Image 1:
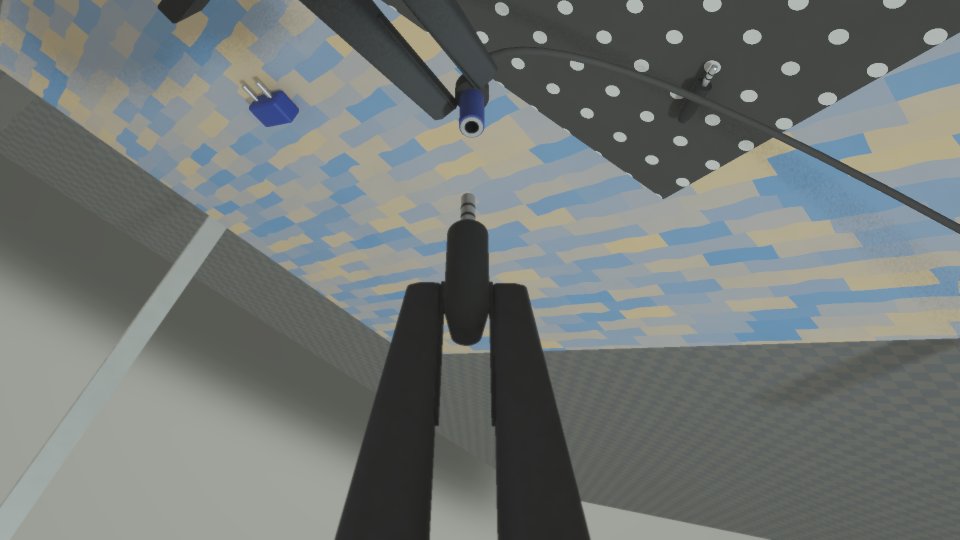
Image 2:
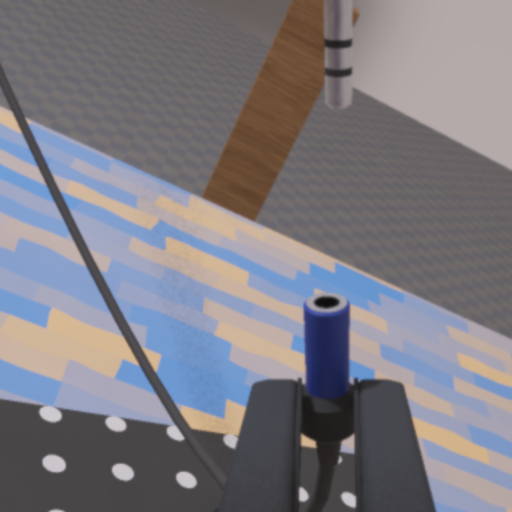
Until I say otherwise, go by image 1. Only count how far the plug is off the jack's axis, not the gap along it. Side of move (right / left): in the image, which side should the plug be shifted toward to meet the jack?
Right
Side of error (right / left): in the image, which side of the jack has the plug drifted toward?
Left
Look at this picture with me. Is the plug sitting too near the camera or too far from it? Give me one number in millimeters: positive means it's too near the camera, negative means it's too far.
-2.1 mm
